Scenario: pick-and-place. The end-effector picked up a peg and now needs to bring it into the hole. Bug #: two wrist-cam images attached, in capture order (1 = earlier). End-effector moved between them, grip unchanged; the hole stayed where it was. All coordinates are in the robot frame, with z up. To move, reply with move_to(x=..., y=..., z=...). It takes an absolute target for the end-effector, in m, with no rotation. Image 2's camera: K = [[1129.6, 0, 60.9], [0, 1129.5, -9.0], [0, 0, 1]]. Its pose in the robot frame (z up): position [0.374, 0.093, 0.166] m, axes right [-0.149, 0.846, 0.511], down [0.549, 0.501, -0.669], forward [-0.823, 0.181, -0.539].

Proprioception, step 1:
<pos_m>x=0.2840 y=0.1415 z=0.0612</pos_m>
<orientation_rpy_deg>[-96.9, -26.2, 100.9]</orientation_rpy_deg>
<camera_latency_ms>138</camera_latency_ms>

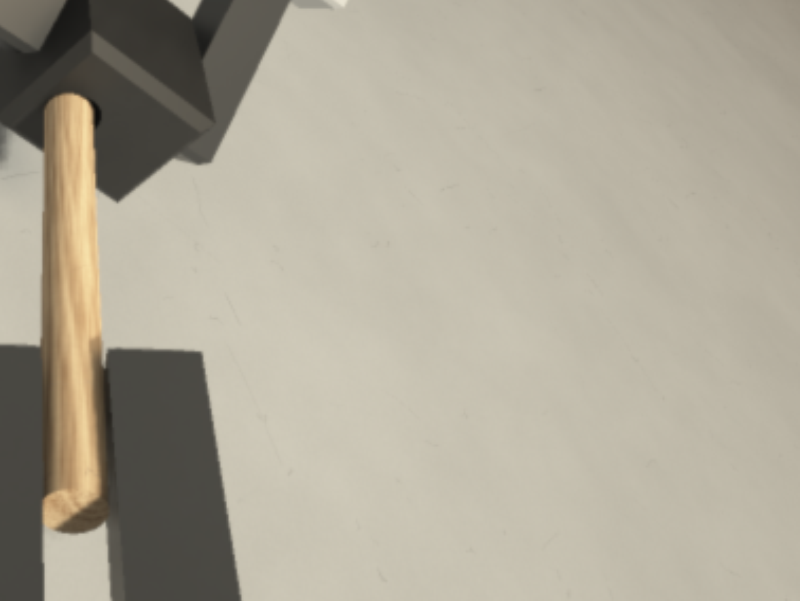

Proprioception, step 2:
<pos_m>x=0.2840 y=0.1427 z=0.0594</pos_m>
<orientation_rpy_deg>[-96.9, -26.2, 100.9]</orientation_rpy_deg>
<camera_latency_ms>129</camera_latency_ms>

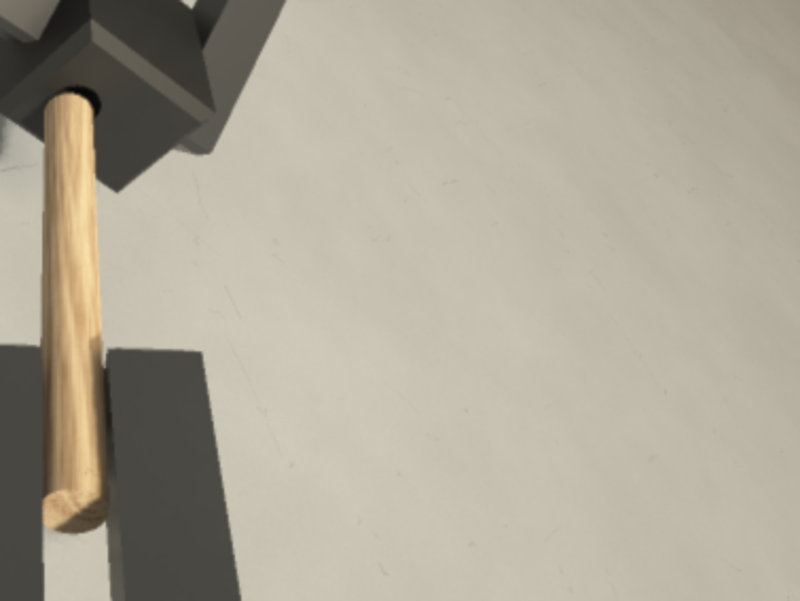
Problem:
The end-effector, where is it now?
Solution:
x=0.2840 y=0.1427 z=0.0594

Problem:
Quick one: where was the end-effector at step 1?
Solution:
x=0.2840 y=0.1415 z=0.0612

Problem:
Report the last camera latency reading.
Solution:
129 ms
